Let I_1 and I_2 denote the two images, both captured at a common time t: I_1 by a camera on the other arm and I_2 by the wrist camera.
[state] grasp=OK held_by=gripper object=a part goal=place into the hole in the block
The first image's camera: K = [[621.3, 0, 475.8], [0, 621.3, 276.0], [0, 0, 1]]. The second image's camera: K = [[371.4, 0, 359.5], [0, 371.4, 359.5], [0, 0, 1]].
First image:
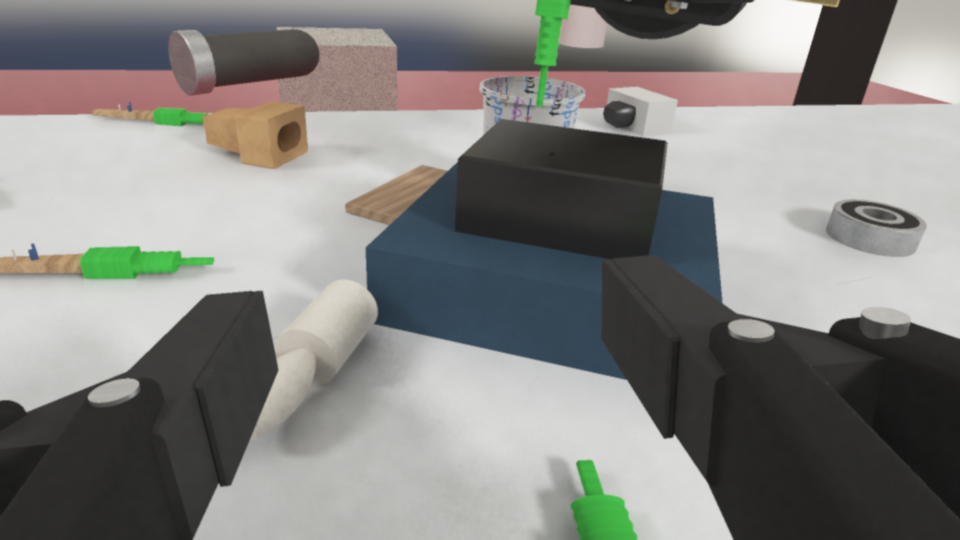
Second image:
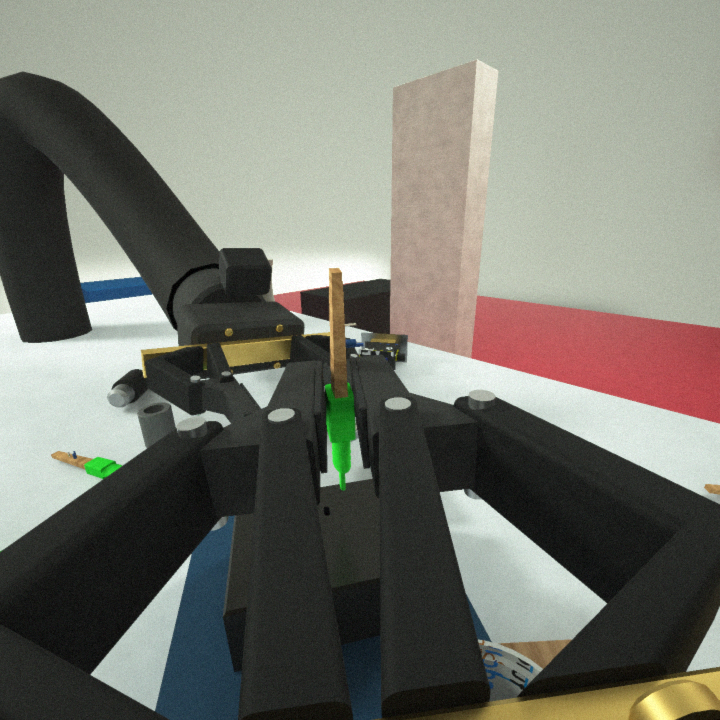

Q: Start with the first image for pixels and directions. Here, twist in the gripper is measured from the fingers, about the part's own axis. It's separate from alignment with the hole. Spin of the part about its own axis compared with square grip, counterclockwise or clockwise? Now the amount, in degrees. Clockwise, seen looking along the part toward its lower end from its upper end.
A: Can't tell exactly from this view: probably between 18 degrees clockwise and 12 degrees counterclockwise. I'd look again from closer, or from another side.
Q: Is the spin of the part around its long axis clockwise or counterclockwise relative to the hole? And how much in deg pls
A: Hard to tell from this view: probably between 20 degrees clockwise and 9 degrees counterclockwise. I'd look again from closer, or from another side.
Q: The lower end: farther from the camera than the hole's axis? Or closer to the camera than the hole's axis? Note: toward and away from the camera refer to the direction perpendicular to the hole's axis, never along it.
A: Farther
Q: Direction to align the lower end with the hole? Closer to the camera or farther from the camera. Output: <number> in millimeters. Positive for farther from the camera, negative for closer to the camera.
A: -3.7
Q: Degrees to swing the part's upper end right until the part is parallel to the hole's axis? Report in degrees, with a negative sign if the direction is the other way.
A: -2
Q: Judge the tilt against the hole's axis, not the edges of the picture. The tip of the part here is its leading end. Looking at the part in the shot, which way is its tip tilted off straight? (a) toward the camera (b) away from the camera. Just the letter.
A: a
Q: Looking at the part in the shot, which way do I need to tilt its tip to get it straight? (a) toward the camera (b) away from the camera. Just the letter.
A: b
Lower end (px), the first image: [539, 105]
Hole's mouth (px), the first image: [551, 153]
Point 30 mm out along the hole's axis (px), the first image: [565, 29]
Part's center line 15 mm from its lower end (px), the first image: [548, 43]
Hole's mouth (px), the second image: [326, 510]
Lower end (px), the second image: [342, 486]
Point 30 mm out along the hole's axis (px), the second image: [322, 428]
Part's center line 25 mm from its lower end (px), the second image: [340, 419]
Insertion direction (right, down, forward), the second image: [0.02, 0.94, 0.35]
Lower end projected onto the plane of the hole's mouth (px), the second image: [343, 514]
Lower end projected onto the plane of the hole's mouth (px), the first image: [535, 147]
